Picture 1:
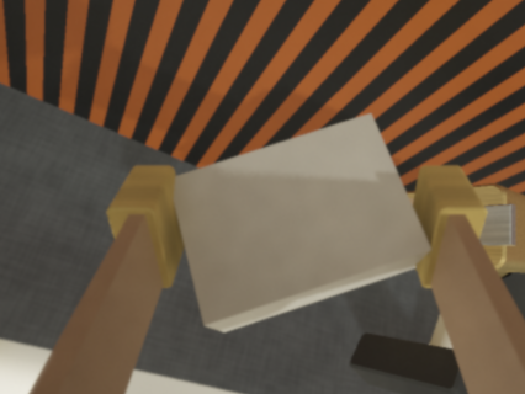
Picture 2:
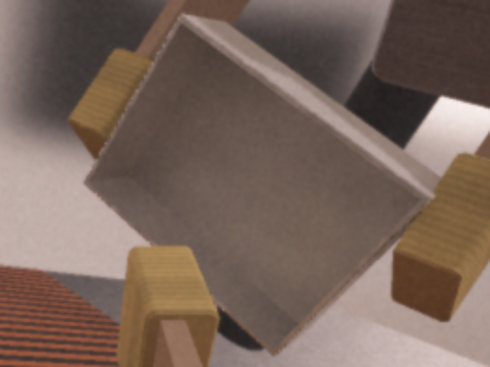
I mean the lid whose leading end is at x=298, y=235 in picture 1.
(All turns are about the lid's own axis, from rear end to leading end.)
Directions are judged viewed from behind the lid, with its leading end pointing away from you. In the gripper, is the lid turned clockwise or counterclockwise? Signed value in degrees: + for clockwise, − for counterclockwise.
-18
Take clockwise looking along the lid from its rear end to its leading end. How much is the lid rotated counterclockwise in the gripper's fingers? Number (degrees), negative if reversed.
18
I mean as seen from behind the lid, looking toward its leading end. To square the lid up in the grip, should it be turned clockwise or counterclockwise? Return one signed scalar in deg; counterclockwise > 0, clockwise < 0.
-18
